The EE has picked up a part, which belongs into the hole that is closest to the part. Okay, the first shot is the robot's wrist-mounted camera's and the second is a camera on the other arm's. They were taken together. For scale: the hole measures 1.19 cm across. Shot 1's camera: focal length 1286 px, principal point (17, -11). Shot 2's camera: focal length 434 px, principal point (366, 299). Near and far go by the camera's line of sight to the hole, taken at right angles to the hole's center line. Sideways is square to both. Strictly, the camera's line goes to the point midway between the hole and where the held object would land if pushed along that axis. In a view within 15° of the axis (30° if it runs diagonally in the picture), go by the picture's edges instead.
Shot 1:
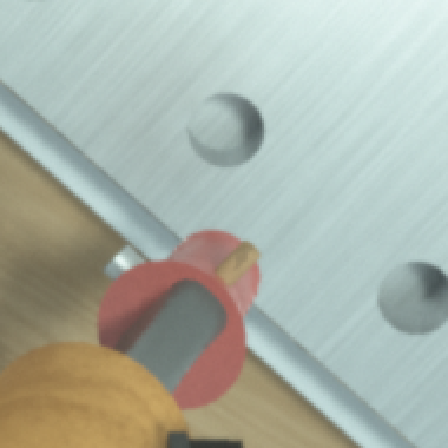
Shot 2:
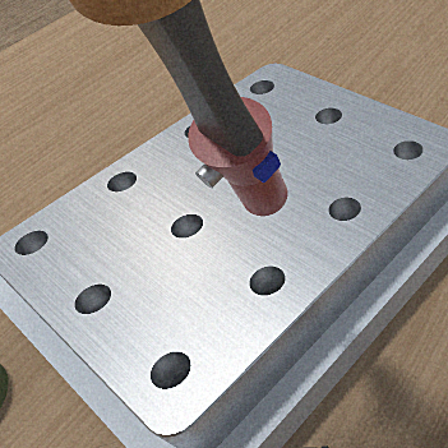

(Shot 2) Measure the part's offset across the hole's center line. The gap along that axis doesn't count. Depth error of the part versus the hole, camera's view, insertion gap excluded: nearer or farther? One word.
nearer

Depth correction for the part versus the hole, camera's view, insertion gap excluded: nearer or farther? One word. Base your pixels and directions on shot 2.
farther

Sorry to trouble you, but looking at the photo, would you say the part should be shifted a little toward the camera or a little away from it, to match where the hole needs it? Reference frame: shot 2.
away

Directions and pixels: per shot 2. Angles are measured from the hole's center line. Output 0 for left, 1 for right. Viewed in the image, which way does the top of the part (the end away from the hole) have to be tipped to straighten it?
1

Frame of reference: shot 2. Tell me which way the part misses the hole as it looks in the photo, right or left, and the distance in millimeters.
Right, 8.3 millimeters

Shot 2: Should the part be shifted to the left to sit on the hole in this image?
Yes

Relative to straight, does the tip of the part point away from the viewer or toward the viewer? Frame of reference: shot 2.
away

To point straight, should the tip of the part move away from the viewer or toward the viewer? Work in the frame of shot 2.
toward

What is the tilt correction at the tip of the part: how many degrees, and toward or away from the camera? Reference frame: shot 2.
14° toward the camera
